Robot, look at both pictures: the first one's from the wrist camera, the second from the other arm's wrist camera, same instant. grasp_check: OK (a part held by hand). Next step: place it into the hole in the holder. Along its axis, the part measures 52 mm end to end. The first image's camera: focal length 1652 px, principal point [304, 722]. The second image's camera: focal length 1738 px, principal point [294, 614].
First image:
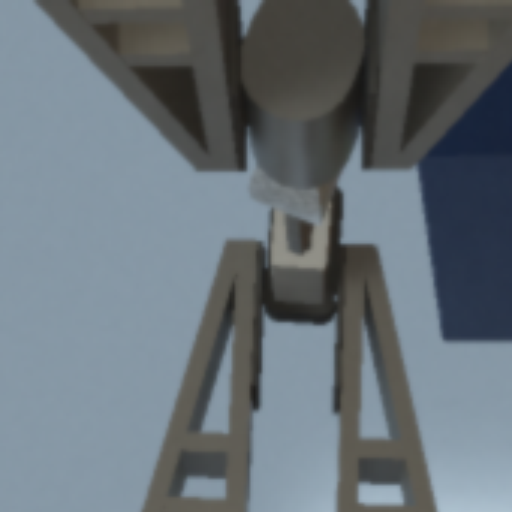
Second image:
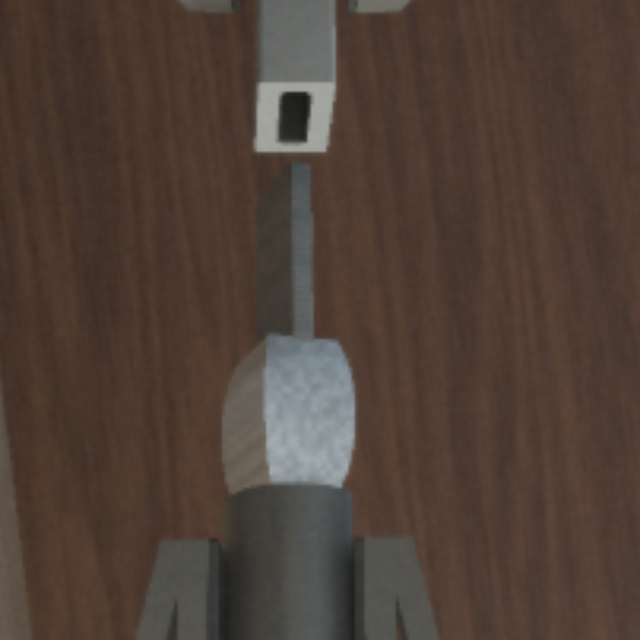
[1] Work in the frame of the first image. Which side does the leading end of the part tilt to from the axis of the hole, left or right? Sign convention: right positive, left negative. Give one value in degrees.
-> 1

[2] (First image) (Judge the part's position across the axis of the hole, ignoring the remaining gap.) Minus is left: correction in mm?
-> -1.0 mm

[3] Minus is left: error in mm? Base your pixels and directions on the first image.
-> 1.0 mm

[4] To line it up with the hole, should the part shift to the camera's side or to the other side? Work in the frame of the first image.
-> the other side

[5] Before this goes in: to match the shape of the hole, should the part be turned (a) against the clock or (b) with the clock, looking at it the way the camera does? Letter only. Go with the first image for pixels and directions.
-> a

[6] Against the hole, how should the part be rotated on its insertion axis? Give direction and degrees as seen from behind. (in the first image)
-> Anticlockwise 17°

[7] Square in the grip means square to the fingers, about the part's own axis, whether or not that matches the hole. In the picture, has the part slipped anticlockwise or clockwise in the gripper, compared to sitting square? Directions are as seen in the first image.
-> clockwise

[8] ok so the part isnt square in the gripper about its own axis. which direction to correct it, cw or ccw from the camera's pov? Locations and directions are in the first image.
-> ccw
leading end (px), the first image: [310, 215]
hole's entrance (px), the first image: [302, 207]
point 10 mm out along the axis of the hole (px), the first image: [301, 182]
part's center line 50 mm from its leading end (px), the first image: [302, 60]
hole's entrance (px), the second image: [293, 118]
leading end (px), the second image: [282, 183]
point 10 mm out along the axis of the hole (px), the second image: [294, 214]
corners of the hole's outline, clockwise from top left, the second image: [282, 93], [310, 93], [304, 142], [278, 142]
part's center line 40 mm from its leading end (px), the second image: [289, 590]
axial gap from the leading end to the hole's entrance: 8.4 mm
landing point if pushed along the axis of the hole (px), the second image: [281, 102]
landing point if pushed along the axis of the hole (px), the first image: [310, 235]

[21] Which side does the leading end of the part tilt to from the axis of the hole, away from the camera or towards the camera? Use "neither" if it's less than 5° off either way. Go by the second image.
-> neither

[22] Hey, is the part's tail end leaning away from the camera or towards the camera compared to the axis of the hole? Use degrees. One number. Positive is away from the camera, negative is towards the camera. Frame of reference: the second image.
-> -1
